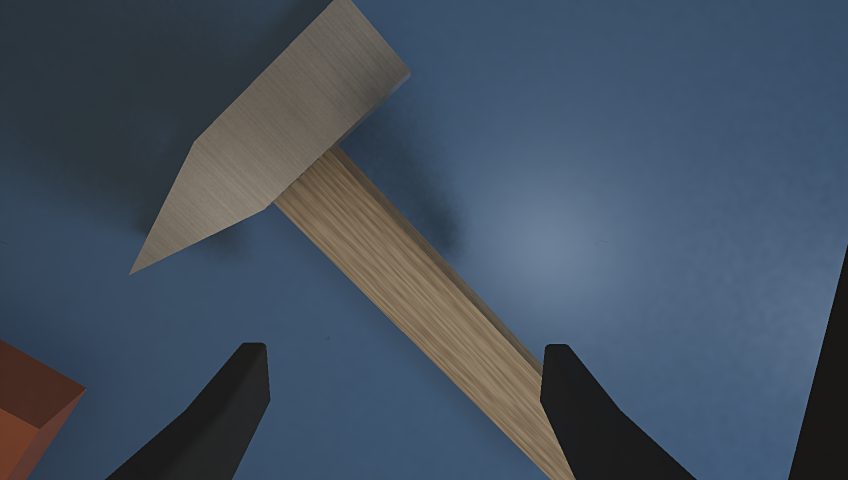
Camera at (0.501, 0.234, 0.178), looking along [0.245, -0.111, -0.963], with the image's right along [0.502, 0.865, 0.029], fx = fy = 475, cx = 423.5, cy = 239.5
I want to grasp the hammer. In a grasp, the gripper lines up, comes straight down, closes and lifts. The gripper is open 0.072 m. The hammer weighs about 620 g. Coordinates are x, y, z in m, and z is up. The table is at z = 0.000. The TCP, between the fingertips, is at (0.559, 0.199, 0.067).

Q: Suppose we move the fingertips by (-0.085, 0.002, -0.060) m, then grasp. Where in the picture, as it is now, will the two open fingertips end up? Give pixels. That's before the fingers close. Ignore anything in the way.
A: (177, 84) and (390, 89)

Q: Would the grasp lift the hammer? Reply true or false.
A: false

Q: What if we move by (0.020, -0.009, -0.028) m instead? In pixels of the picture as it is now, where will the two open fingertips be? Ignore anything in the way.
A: (304, 385) and (521, 386)

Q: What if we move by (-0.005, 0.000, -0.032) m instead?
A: (287, 309) and (509, 311)

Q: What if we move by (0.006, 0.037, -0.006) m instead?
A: (401, 316) and (665, 318)

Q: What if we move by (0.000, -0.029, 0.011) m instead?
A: (158, 450) and (450, 450)

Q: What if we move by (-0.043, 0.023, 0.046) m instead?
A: (129, 242) and (636, 248)

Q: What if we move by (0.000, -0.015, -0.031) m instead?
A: (257, 343) and (476, 344)
